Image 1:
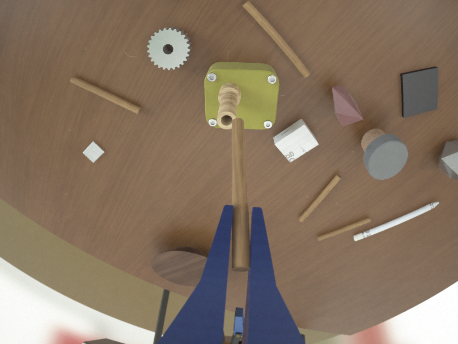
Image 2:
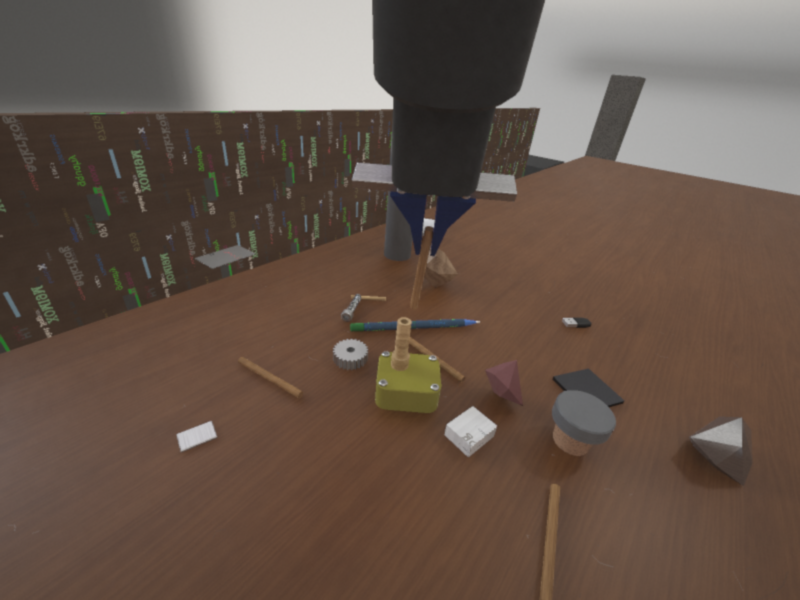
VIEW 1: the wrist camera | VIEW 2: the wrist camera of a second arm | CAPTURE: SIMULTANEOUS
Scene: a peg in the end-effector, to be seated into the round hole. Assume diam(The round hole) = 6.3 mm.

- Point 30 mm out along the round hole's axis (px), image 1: (223, 151)
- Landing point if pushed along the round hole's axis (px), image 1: (238, 113)

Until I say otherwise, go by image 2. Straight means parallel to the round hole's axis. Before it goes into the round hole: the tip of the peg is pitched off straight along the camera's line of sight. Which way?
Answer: Away from the lens

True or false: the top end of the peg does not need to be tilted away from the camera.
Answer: False
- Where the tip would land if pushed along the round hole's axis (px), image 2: (412, 318)
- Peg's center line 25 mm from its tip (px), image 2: (418, 282)
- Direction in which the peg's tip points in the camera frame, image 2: [-0.11, 0.71, 0.70]

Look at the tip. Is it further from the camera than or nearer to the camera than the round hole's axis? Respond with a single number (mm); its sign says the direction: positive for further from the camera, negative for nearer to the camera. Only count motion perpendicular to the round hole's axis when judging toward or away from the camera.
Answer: 5.0
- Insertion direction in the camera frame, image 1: [0.04, -0.62, 0.79]

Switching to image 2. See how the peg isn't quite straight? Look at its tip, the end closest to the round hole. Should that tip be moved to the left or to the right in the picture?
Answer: Right

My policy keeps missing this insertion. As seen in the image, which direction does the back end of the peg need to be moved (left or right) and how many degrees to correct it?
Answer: Left, 3 degrees
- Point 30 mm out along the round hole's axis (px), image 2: (408, 287)
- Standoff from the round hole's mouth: 11.3 mm
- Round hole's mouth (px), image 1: (226, 120)
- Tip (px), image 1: (237, 122)
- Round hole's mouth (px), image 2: (404, 321)
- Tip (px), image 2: (413, 306)
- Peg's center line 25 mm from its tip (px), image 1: (238, 161)
